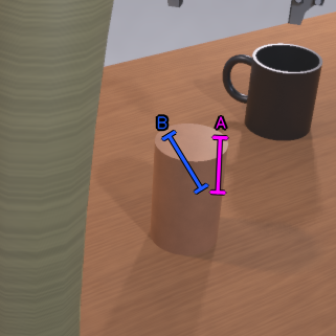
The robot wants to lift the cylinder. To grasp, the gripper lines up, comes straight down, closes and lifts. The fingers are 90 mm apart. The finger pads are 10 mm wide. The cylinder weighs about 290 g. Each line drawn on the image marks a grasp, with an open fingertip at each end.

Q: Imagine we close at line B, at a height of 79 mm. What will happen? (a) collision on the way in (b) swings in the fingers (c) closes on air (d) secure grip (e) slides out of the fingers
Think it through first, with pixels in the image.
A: Open fingertips: (168, 135) and (201, 188)
Way in: clear.
The fingers overlap it by 22 mm from their tips.
Width at the pads: 63 mm
Once gripped, the pads press on it head-on.
Weight: about 290 g
Center of mass: (187, 189), 3 mm horizontally from the middle of where it's gripped
The pads can hold that.
Answer: d
